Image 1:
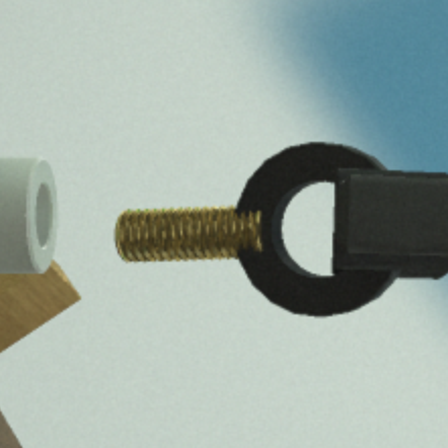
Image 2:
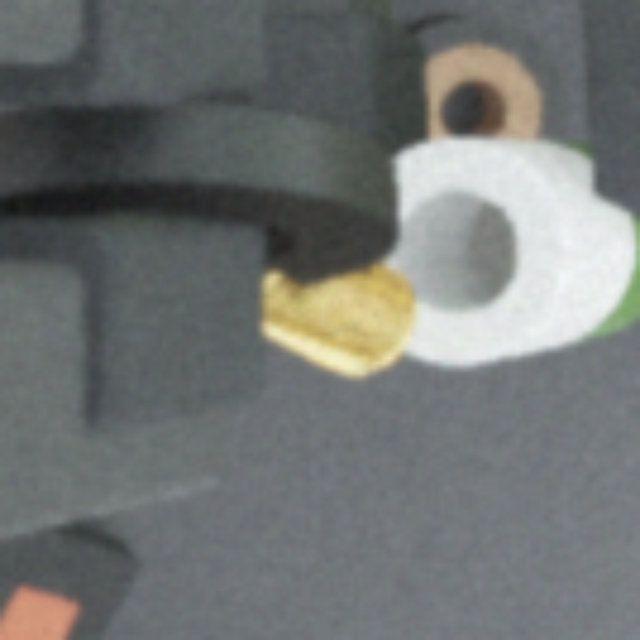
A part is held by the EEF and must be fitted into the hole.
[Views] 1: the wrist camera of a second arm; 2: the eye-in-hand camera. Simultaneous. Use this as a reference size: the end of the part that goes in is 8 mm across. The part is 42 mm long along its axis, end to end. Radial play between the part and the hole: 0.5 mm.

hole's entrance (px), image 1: (44, 215)
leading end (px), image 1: (126, 236)
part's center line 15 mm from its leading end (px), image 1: (225, 232)
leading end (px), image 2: (363, 318)
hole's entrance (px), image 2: (455, 251)
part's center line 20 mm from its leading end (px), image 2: (237, 245)
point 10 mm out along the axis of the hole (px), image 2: (402, 256)
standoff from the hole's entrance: 10.4 mm
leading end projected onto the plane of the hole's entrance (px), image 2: (420, 309)
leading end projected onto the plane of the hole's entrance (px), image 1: (51, 236)
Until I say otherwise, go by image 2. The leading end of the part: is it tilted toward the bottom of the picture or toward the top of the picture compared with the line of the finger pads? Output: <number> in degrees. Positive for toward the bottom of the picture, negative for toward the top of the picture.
+16
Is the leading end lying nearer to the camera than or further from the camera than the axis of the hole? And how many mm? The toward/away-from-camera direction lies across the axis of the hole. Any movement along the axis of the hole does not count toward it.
3.1 mm further
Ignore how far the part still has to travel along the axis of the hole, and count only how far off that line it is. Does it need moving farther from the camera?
No.
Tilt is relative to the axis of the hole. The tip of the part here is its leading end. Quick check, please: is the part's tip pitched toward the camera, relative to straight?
No
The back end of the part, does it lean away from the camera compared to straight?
No
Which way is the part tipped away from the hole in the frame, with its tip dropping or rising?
dropping
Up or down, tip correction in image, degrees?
Up 16°
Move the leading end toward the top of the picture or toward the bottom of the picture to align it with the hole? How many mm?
3.9 mm up
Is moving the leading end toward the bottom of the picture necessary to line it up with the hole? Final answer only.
no
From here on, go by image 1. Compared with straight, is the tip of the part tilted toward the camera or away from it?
The tip is tilted 16° away from the camera.
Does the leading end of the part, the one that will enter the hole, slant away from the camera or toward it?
away
